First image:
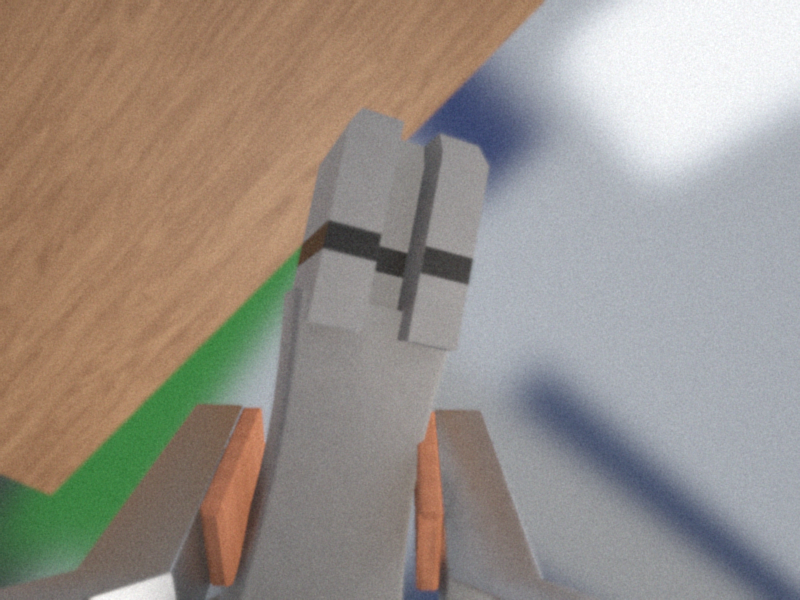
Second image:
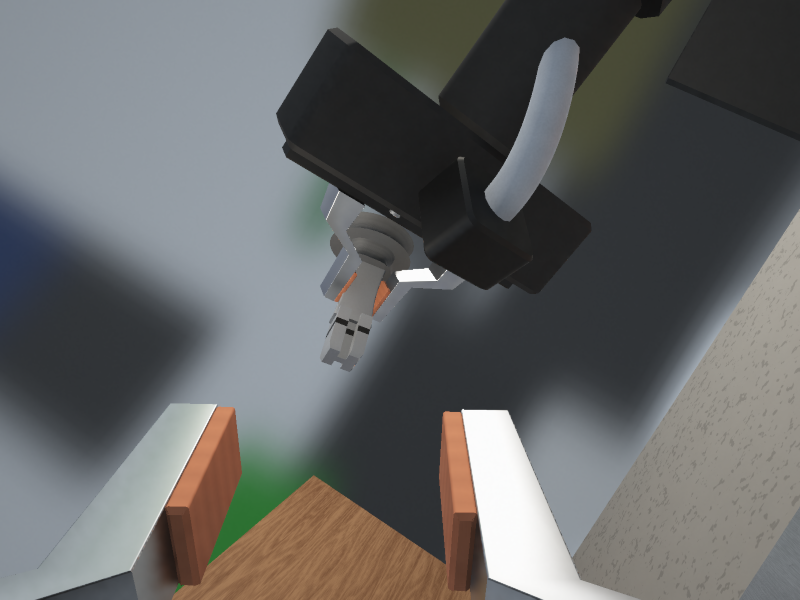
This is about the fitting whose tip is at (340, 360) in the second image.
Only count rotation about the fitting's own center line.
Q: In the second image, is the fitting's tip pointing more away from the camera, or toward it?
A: Toward
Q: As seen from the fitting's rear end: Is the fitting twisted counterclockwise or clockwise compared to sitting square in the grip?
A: Clockwise
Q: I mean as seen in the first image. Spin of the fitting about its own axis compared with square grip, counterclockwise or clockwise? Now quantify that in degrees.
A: Clockwise, 19°
